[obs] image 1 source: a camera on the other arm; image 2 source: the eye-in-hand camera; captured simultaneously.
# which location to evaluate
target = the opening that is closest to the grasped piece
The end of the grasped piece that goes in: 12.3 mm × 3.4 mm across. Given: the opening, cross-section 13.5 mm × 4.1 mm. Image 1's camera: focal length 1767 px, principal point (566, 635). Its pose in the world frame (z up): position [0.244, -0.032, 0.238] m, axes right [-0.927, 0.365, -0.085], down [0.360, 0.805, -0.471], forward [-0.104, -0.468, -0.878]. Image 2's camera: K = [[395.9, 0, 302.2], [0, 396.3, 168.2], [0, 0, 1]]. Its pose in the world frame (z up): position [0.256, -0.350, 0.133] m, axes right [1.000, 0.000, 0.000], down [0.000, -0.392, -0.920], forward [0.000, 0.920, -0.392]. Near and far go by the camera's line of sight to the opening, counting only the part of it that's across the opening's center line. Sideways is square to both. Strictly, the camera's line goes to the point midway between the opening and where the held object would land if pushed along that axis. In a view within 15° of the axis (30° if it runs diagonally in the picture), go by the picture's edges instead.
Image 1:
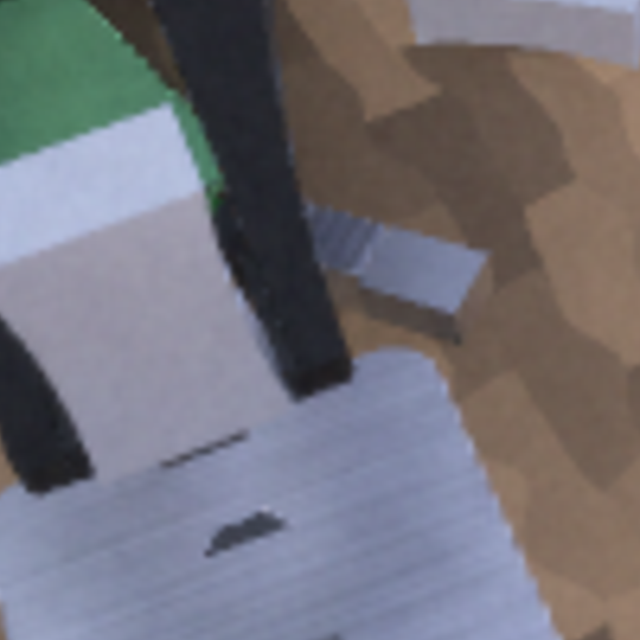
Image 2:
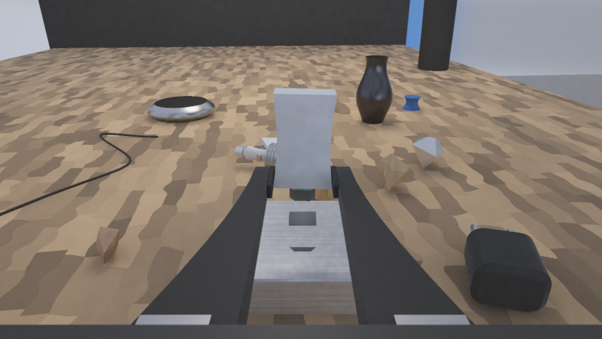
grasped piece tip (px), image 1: (203, 444)
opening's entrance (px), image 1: (244, 530)
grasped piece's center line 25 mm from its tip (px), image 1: (146, 334)
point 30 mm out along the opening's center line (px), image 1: (189, 412)
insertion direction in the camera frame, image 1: [0.09, 0.47, 0.88]
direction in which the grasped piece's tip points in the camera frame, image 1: [0.10, 0.44, 0.89]
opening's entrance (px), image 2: (302, 249)
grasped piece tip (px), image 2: (302, 199)
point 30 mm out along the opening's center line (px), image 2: (302, 195)
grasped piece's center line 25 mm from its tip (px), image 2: (303, 149)
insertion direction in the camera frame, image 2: [0.00, 0.92, 0.39]
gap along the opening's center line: 26.2 mm
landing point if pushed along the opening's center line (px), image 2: (302, 245)
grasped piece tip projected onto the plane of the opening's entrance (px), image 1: (250, 545)
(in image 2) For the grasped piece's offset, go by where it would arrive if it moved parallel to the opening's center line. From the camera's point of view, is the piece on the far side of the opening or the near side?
The far side
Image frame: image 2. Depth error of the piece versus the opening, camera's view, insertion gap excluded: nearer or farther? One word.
farther
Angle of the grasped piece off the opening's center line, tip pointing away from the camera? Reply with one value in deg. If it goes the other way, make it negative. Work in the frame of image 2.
-2
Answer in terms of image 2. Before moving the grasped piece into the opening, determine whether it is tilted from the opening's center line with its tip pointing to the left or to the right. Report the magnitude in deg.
1 deg left
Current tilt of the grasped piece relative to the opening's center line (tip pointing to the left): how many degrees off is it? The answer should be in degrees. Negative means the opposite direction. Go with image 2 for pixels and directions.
1
